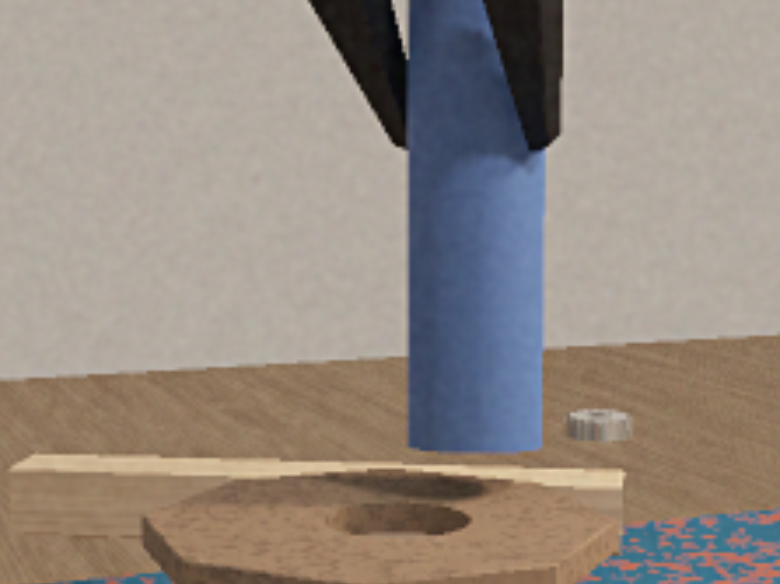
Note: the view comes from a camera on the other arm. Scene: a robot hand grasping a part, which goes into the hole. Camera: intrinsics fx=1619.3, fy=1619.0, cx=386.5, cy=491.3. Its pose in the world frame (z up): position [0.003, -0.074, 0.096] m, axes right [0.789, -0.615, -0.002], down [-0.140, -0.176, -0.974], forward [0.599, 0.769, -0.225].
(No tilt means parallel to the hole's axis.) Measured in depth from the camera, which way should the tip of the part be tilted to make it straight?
Away from the camera
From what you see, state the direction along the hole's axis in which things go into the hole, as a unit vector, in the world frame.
[0.00, 0.00, -1.00]
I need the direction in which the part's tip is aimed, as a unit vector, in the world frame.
[-0.07, -0.08, -0.99]
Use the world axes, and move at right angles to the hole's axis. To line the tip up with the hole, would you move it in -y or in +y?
-y
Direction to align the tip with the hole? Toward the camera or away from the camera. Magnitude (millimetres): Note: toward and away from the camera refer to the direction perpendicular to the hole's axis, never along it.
Unclear from this view: somewhere between 29.0 mm toward and 17.0 mm toward. A closer look or another angle would help.
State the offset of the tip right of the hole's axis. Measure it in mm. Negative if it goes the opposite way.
+15.2
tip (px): (474, 446)
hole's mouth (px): (397, 519)
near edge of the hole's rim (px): (395, 538)
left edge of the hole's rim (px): (323, 519)
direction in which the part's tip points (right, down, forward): [0.00, 0.99, 0.12]
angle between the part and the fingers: 33°
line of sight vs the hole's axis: 76°
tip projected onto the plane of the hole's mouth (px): (473, 490)
